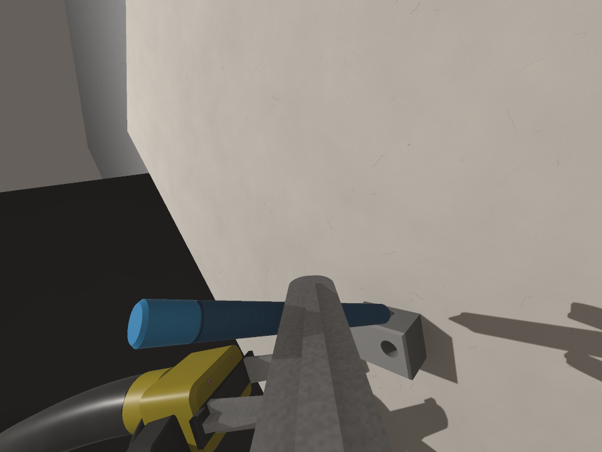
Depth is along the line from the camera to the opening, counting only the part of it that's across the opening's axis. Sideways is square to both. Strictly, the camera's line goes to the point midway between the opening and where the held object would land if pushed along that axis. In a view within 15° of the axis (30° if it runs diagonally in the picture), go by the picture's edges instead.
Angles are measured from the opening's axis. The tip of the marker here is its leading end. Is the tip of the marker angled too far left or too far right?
Too far right
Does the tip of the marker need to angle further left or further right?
Further left
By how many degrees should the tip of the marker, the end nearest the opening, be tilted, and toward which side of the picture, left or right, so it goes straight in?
14° to the left
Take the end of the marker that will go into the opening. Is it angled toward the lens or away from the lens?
Away from the lens
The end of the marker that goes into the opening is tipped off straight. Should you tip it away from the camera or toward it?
toward
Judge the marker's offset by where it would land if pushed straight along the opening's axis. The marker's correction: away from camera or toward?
Away from the camera.
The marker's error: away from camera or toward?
Toward the camera.
